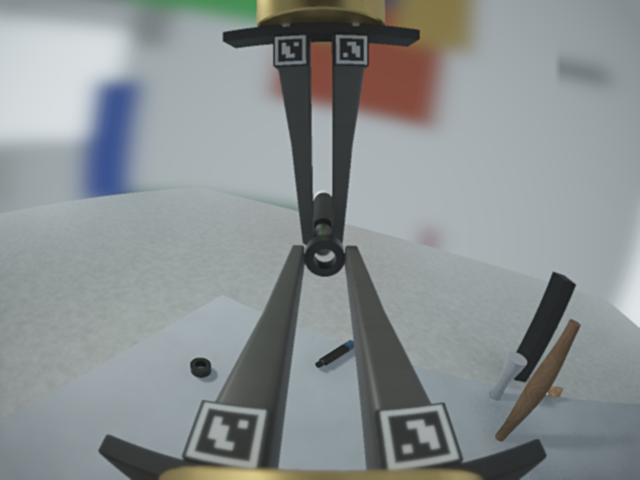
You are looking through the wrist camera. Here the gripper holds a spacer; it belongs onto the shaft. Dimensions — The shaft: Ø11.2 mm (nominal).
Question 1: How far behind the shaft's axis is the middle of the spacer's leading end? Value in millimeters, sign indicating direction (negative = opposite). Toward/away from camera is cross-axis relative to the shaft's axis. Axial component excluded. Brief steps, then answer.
Leading end at [324, 252], shaft at [322, 248]
Gap along the axis ≈ 2.9 mm
Pushed straight on, it lands at [324, 250]
Its miss has a component of 1.7 px away from the viewer
Scale that way ≈ 1.59 px/mm
Offset = 1.7 / 1.59 = 1.1 mm
Answer: 1.1

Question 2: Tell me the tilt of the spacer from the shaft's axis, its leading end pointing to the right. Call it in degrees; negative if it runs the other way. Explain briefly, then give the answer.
Leading end at [324, 252]
10 mm back along its center line: [324, 260]
If it were straight, that would be at [324, 260]
The difference has a component of 0.0 px to the right
At about 1.88 px/mm, that's 0.0 / 1.88 = 0.0 mm
Its tail end leans asin(0.0 / 10) = 0° that way
Answer: 0

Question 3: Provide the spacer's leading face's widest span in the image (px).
39 px

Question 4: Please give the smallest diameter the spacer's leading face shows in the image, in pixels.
35 px

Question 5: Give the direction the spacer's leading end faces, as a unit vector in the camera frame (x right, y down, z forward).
[0.02, -0.39, 0.92]

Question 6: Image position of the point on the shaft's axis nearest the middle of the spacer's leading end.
[322, 250]
